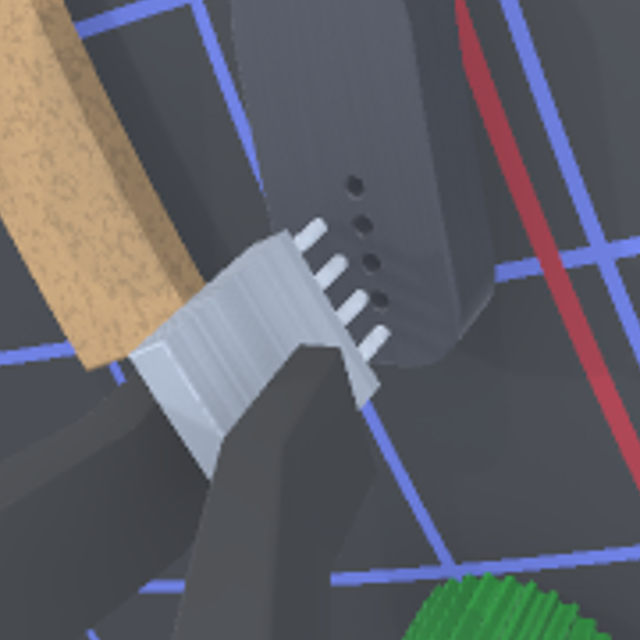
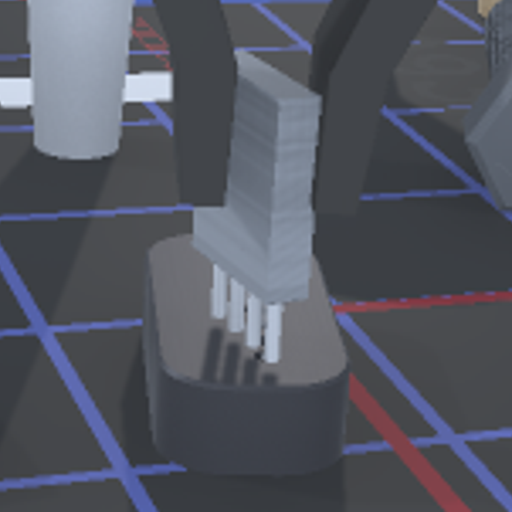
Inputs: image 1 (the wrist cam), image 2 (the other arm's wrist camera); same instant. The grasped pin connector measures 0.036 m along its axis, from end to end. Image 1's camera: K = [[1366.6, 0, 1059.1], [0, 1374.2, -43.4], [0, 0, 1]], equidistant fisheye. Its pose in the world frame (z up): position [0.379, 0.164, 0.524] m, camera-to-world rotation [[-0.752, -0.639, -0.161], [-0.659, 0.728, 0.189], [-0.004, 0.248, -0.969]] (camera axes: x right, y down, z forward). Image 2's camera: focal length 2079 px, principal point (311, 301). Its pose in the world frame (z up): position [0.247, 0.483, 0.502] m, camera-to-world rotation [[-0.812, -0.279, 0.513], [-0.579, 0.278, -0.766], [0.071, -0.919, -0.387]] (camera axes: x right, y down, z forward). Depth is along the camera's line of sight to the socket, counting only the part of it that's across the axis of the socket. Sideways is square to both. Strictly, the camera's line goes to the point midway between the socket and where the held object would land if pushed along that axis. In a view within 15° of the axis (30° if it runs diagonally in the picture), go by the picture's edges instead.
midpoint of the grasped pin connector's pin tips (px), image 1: (350, 279)
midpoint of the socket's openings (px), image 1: (366, 245)
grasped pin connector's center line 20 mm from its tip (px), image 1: (273, 359)
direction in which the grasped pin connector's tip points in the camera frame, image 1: [0.00, -0.25, 0.97]
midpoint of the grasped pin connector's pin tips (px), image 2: (244, 336)
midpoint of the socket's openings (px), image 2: (260, 332)
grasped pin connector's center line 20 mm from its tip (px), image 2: (253, 195)
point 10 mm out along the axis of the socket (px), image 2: (265, 264)
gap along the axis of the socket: 1 mm
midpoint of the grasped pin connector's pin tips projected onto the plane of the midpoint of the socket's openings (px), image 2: (243, 345)
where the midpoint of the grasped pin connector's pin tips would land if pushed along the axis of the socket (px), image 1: (355, 275)
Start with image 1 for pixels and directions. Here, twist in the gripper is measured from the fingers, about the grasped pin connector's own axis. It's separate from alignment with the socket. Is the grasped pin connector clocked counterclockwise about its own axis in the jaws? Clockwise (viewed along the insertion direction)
yes
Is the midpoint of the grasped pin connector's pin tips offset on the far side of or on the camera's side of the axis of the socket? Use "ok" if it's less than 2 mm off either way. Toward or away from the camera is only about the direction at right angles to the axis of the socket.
far side
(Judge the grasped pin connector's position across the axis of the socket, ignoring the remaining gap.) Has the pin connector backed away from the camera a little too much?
Yes
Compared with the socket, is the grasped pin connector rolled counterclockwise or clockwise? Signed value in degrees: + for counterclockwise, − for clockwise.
22
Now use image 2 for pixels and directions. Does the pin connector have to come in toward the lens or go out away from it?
out
